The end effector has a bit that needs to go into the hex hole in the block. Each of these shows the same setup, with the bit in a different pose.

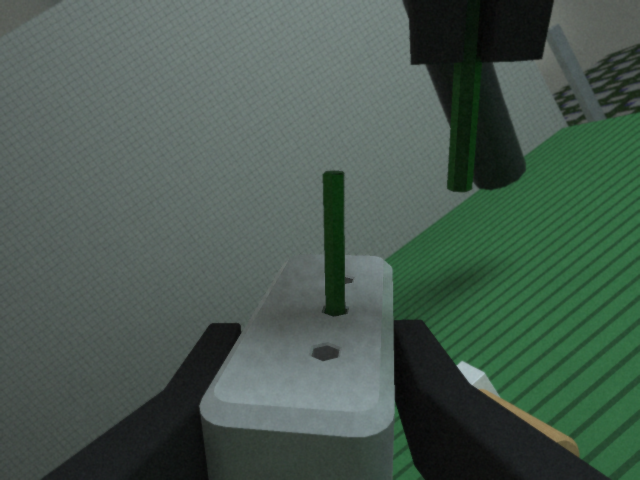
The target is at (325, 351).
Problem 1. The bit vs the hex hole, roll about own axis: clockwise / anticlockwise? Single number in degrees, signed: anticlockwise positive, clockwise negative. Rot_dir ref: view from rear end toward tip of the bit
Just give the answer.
23.7
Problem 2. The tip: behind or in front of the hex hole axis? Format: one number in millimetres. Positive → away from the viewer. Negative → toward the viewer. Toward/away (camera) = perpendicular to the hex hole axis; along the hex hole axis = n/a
15.5
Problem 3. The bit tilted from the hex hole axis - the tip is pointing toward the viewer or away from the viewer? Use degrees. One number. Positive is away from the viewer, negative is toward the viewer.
1.2

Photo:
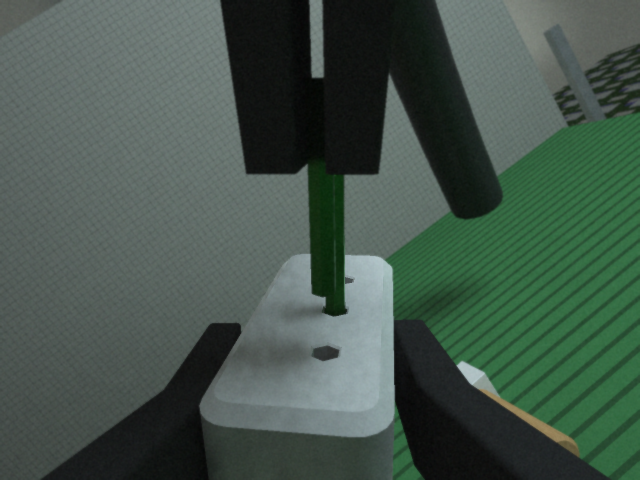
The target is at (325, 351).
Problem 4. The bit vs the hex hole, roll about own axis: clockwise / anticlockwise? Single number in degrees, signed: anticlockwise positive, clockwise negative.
0.0
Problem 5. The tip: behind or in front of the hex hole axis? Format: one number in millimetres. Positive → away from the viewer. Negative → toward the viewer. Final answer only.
0.0
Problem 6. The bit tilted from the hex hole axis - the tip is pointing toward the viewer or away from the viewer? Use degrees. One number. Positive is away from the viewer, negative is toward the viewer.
0.0

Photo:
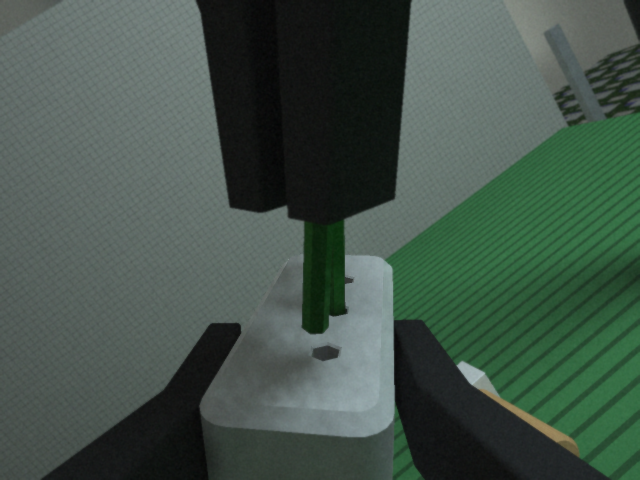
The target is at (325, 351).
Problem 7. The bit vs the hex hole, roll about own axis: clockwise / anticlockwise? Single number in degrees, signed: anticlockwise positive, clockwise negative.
-16.2
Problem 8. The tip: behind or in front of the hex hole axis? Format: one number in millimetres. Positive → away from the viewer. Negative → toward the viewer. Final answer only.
-3.0
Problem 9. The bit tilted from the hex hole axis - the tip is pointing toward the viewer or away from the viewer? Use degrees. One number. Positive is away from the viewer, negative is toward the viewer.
0.5
